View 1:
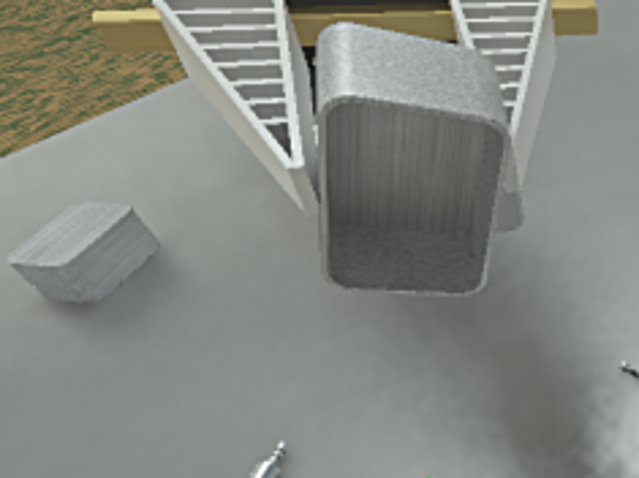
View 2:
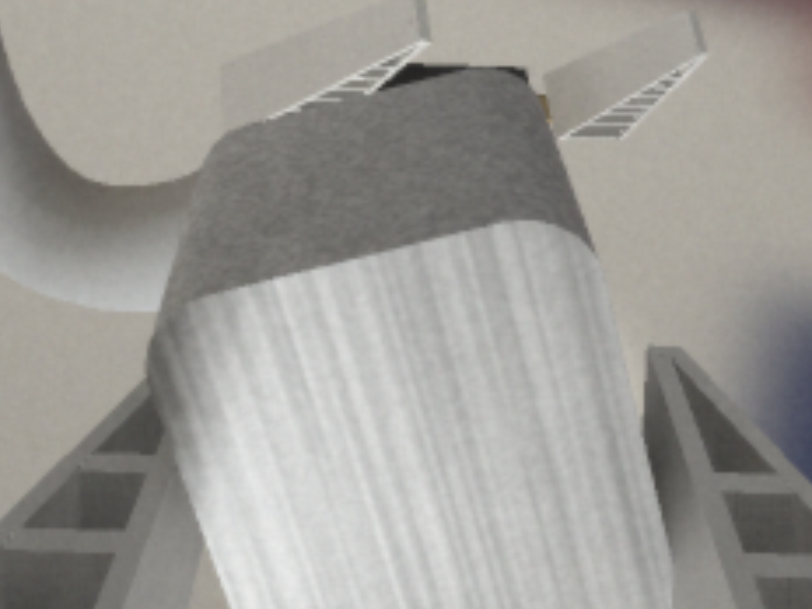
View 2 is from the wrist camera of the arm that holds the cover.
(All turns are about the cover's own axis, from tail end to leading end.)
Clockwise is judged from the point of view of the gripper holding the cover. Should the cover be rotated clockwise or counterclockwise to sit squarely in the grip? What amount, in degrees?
14° clockwise
